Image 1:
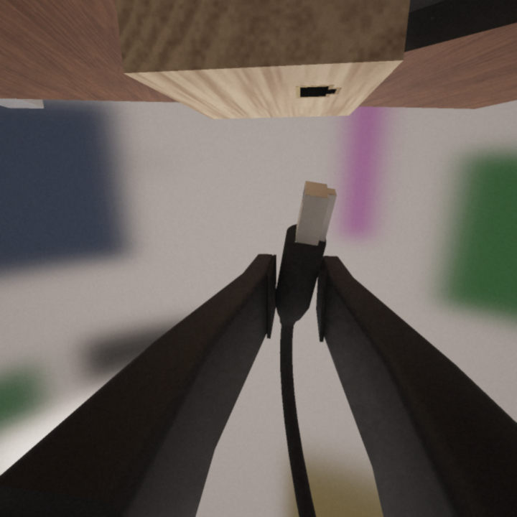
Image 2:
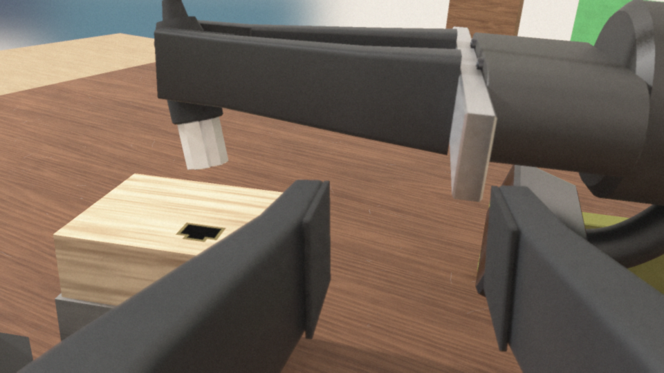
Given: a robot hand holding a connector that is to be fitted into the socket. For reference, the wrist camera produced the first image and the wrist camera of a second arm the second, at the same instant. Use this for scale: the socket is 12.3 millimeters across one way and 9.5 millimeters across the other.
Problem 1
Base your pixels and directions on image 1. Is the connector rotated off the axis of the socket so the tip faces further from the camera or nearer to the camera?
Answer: Nearer
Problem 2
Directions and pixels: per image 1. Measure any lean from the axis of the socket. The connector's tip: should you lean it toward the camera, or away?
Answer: away
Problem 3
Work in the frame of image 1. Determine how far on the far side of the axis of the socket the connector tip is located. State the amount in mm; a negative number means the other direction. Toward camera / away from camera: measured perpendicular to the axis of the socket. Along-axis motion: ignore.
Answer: -3.8
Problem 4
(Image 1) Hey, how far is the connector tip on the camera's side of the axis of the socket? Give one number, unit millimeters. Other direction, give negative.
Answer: +3.8
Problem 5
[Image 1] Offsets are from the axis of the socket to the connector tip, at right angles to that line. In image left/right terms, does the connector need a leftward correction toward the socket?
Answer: Yes
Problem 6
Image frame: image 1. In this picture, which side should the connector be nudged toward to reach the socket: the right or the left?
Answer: It should be nudged toward the left.
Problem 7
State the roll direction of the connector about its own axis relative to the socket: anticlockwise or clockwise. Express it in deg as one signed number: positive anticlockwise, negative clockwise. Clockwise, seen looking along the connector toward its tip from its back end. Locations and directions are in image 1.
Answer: 0.0
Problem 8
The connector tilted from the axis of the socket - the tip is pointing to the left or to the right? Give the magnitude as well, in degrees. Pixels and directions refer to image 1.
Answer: 9.3° right
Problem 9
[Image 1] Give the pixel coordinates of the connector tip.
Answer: (316, 188)
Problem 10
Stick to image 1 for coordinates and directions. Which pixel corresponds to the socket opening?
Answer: (313, 92)
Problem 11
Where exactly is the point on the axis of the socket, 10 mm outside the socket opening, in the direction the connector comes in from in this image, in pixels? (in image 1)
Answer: (312, 131)
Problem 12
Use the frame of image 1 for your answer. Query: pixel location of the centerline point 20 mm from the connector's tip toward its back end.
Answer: (303, 249)
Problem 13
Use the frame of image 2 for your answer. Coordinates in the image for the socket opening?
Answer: (201, 231)
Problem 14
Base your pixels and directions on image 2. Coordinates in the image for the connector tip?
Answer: (208, 165)
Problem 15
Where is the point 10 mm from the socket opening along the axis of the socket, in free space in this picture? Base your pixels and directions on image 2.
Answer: (200, 204)
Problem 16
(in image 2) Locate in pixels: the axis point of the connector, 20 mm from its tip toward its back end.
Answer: (194, 104)
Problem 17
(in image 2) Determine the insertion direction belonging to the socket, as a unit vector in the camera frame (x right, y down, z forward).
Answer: [-0.07, 0.92, 0.40]
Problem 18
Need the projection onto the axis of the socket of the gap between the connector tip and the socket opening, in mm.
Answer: 25.3
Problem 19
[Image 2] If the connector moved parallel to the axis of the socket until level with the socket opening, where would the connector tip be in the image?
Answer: (209, 235)
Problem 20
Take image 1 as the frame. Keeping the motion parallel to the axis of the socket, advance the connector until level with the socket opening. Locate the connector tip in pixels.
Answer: (321, 88)
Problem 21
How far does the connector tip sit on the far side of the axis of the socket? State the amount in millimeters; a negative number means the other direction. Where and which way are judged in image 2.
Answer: -3.2
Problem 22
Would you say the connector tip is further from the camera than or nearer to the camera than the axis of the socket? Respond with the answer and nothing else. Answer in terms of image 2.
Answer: Nearer
